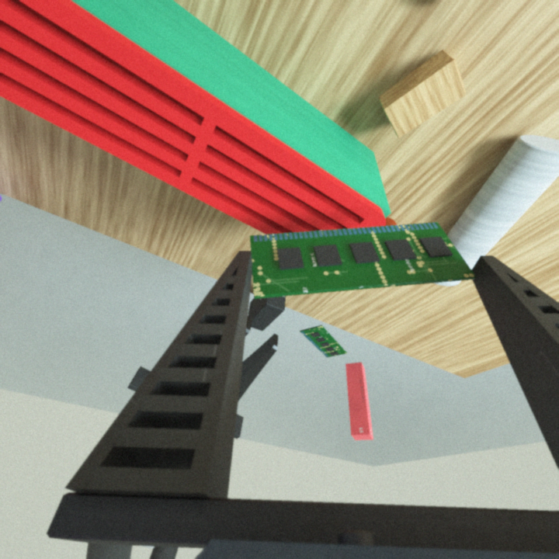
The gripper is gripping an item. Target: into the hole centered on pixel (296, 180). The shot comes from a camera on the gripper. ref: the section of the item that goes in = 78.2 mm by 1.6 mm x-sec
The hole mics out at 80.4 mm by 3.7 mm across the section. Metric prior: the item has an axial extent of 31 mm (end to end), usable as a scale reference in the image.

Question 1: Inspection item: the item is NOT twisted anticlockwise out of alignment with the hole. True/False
False
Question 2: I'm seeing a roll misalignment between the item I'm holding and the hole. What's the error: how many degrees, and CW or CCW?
32° CCW
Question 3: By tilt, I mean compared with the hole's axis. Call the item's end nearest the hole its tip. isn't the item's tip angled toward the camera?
yes
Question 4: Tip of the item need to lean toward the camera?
No
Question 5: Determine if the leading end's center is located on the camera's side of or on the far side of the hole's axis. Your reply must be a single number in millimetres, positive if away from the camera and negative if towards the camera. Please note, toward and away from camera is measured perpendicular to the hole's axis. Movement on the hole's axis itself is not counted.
12.1
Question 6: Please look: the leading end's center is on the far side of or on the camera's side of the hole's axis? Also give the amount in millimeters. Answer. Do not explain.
far side, 12.1 mm
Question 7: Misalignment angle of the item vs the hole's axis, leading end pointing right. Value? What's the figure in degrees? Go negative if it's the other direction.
-7
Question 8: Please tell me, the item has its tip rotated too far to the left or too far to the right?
Too far to the left.
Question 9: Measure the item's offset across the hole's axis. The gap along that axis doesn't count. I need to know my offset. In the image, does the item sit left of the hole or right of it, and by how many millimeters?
Right of it, 18.0 mm
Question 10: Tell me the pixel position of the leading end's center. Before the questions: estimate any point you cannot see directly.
(345, 229)
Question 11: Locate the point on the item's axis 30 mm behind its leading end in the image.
(367, 286)
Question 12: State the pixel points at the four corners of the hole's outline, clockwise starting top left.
(216, 125), (364, 219), (359, 224), (212, 133)
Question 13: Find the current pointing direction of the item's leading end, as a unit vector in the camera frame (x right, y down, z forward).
[-0.11, -0.76, 0.64]
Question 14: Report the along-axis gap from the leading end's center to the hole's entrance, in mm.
25.6 mm
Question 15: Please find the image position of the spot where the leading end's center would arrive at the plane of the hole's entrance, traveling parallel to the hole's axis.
(338, 197)
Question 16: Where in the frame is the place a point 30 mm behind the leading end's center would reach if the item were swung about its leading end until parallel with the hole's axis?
(356, 282)
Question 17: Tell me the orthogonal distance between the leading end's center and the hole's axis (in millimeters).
21.6 mm
